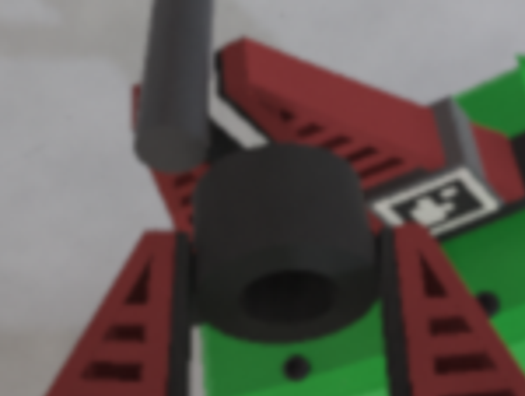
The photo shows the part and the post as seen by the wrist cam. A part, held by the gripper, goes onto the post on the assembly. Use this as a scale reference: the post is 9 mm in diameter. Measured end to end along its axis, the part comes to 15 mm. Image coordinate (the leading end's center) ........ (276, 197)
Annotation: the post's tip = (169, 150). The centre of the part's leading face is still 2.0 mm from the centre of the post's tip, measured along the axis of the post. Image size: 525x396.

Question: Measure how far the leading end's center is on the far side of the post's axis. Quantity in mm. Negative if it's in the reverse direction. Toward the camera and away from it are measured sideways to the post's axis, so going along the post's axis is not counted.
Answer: 6
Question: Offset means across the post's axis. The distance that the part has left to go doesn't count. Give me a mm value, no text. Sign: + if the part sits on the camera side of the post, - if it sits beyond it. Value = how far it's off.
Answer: -6
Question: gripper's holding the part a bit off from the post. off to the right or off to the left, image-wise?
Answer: to the right
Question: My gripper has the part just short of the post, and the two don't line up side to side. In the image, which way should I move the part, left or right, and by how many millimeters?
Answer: Left, 13 mm
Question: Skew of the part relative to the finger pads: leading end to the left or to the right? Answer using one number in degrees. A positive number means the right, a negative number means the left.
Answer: -4
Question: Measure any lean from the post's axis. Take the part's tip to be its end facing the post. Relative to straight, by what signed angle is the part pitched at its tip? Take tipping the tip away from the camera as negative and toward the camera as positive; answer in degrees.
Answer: -3°
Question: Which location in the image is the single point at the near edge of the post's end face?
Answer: (169, 126)
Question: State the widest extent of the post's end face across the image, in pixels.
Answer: 74
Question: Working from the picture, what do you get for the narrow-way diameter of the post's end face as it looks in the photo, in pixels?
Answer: 46
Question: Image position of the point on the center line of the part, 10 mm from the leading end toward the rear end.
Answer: (284, 260)
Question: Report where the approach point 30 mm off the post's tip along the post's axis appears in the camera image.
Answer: (151, 369)
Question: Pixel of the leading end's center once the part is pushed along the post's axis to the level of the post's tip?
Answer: (276, 185)
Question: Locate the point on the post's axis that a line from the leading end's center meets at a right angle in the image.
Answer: (168, 163)
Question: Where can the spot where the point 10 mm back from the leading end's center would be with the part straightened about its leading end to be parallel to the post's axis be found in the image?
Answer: (278, 263)
